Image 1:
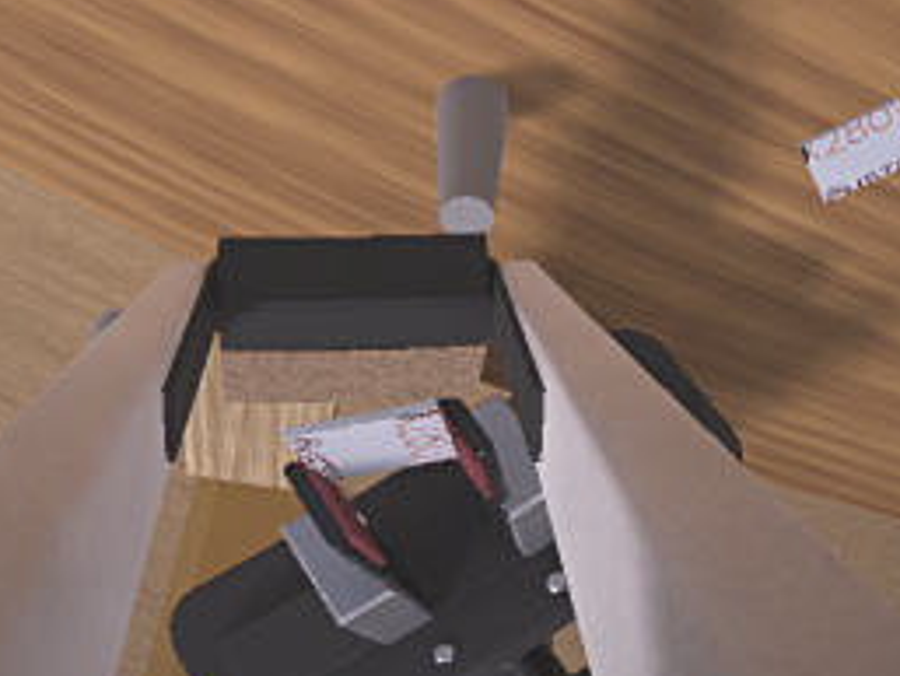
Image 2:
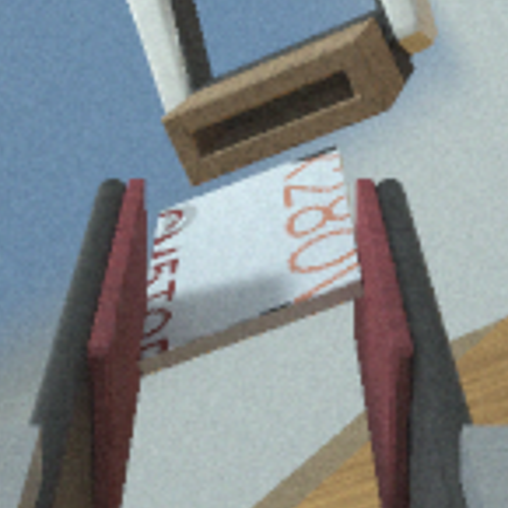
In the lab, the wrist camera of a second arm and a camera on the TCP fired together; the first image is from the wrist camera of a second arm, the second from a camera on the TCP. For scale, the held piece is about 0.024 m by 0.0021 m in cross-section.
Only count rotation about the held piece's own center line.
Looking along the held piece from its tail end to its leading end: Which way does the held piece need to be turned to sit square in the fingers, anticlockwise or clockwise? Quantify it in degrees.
22 deg clockwise
